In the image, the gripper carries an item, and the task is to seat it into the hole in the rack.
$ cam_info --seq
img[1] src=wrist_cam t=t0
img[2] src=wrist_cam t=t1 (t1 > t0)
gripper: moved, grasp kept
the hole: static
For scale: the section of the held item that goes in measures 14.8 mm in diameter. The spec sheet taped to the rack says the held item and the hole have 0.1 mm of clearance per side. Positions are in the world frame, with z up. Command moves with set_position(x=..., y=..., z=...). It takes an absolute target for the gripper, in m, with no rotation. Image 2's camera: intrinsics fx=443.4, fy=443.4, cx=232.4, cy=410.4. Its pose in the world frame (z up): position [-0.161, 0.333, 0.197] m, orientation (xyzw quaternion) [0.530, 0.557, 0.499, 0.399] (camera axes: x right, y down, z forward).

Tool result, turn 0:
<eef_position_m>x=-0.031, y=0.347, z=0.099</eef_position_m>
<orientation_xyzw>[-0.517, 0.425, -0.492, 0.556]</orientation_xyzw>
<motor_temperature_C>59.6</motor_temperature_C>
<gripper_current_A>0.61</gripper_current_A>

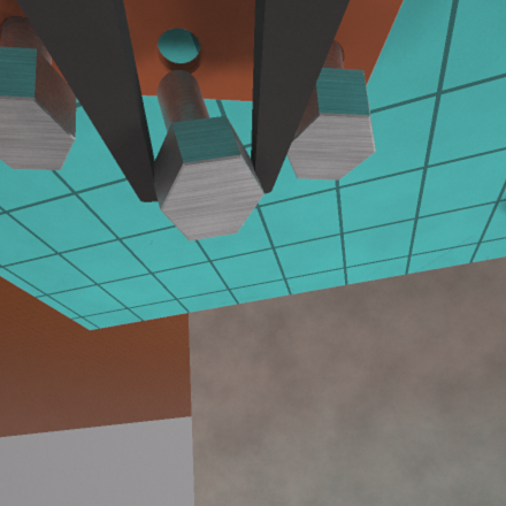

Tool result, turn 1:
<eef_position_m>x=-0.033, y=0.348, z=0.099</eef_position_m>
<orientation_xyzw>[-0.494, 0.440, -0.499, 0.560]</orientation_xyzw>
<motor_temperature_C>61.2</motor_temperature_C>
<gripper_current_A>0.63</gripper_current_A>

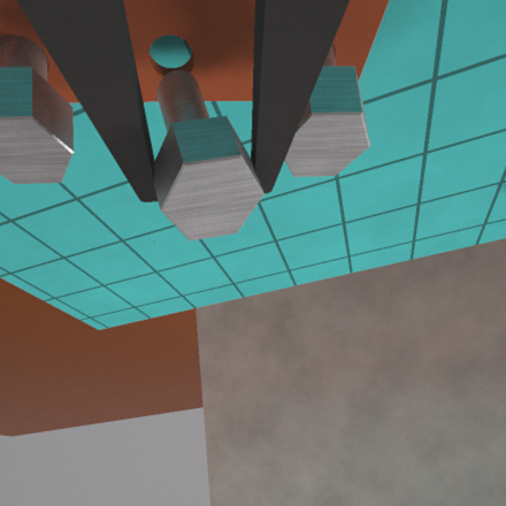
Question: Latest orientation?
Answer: [-0.494, 0.440, -0.499, 0.560]
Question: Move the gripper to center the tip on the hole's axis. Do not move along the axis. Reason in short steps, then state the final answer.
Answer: Now at x=-0.033, y=0.348, z=0.099
Move by x=-0.003, y=-0.002, z=0.000
x: -0.033 - 0.003 = -0.036
y: 0.348 - 0.002 = 0.346
z: 0.099 + 0.000 = 0.099
Answer: set_position(x=-0.036, y=0.346, z=0.099)
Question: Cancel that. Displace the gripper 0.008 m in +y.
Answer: set_position(x=-0.033, y=0.356, z=0.099)
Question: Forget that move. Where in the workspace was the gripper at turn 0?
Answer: x=-0.031, y=0.347, z=0.099
